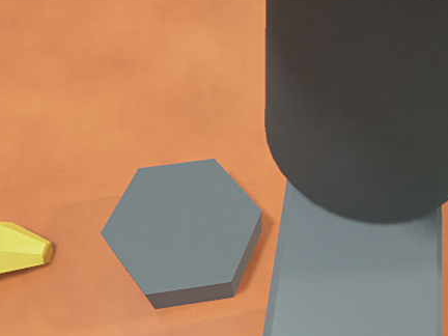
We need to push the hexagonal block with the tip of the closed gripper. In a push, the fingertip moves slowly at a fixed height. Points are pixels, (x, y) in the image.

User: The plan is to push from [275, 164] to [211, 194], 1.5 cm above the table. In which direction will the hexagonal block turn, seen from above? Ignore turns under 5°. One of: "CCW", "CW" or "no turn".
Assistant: CCW
